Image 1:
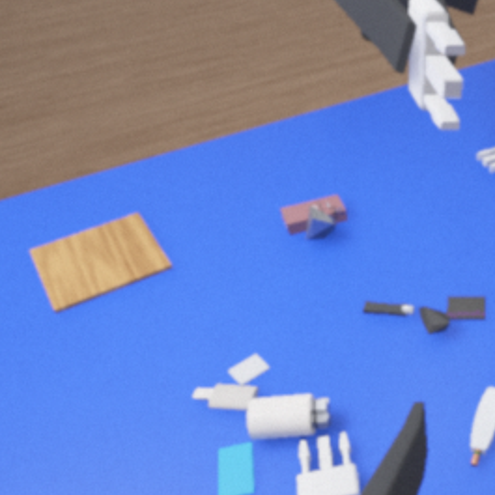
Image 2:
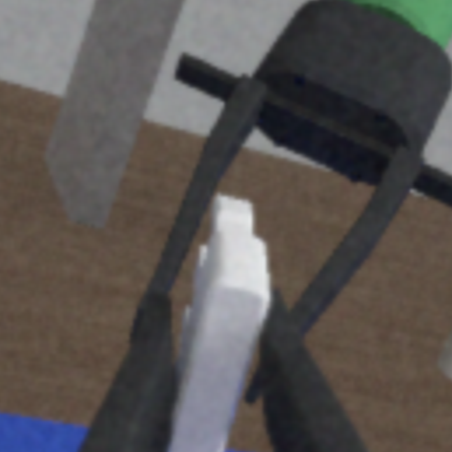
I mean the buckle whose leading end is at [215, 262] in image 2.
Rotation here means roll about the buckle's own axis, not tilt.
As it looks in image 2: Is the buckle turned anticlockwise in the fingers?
No
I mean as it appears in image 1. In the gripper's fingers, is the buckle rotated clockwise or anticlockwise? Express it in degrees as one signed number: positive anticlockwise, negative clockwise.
+16
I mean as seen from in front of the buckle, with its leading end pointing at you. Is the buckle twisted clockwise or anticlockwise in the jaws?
Anticlockwise
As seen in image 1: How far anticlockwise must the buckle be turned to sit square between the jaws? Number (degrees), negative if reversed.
-16
